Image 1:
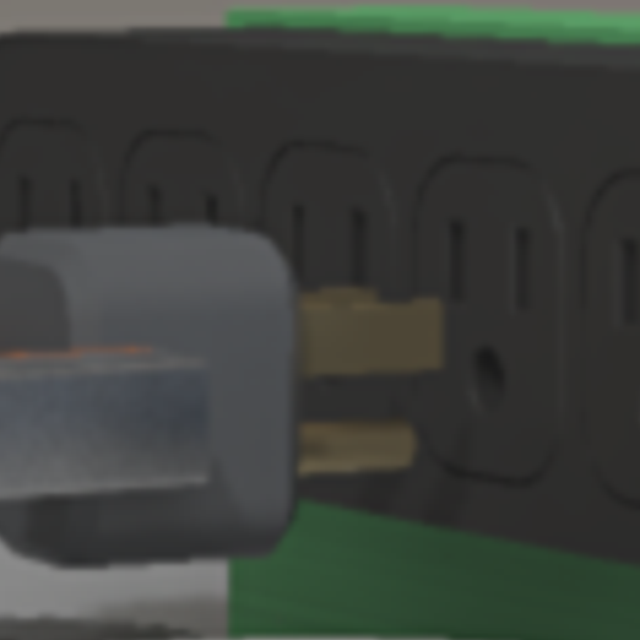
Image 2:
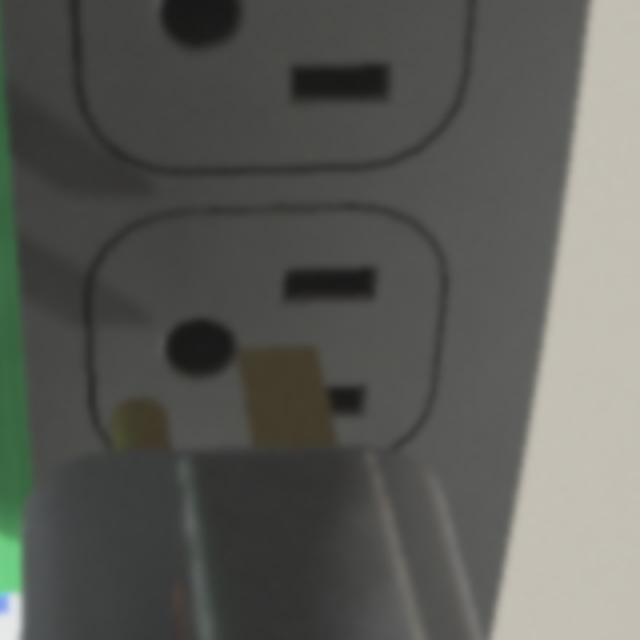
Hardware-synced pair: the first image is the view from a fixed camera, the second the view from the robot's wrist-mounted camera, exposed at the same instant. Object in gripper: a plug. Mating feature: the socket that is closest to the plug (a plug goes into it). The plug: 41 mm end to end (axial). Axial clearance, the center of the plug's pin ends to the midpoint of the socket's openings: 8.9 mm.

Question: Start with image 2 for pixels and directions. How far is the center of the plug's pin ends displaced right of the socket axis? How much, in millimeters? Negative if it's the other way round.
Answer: -5.5

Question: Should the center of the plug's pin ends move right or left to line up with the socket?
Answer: right
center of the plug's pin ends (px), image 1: [407, 381]
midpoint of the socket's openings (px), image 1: [486, 320]
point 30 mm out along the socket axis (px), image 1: [211, 334]
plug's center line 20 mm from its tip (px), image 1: [222, 391]
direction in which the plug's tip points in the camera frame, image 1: [0.88, -0.08, 0.46]
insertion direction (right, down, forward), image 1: [0.88, -0.08, 0.47]
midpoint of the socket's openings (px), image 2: [265, 347]
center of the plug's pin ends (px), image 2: [210, 414]
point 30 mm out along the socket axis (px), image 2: [306, 588]
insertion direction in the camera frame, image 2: [0.00, -0.62, 0.79]
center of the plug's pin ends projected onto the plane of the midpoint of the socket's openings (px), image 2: [202, 351]
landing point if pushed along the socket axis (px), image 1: [487, 377]

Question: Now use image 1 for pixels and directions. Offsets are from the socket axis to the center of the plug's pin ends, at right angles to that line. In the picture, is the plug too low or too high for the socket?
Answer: It's too low in the picture.

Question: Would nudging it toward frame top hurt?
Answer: No
